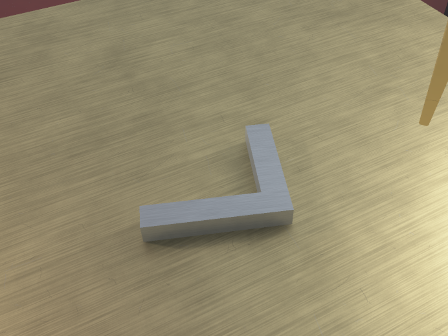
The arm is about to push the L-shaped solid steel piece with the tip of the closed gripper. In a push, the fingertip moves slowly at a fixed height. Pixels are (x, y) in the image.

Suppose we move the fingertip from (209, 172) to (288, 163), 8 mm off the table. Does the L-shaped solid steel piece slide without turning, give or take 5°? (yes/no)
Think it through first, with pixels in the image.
In the image, it goes mostly right.
The center of mass is at (238, 192).
The push's line passes above the center of mass.
Pushing right, above the center of mass, turns it clockwise.
Answer: no
